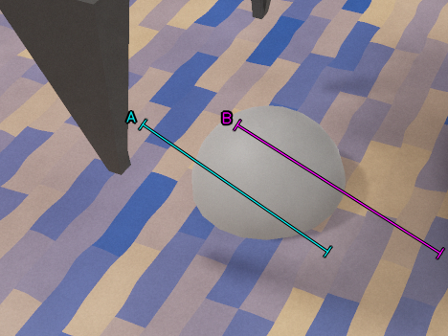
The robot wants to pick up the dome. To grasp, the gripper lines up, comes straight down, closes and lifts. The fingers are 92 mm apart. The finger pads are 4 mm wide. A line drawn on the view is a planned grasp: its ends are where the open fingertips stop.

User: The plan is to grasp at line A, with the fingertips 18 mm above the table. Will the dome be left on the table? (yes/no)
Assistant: yes
